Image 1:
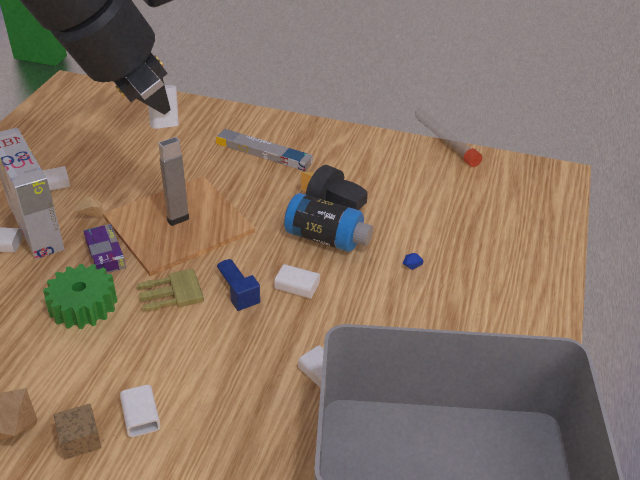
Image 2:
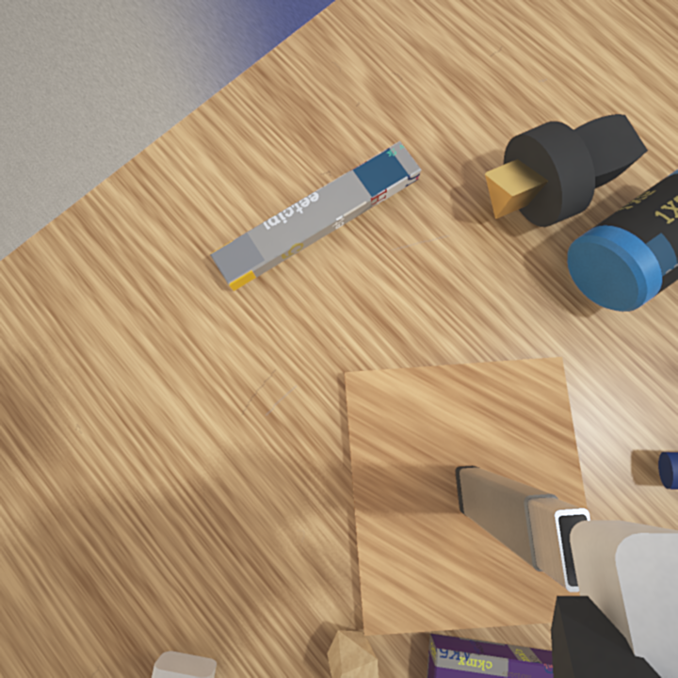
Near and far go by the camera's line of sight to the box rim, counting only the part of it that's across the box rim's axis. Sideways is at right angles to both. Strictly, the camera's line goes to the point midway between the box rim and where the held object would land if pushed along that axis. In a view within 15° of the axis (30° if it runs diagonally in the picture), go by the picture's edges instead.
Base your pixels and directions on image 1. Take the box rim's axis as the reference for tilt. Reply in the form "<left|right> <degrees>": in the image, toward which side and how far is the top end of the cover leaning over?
right 3
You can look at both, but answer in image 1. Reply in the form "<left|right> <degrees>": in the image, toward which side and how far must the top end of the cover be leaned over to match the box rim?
left 3
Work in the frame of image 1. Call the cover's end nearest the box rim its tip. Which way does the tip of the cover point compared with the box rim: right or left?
Left
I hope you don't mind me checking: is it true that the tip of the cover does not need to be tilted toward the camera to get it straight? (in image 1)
Yes
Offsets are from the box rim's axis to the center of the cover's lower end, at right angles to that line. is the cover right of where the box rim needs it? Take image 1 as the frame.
no
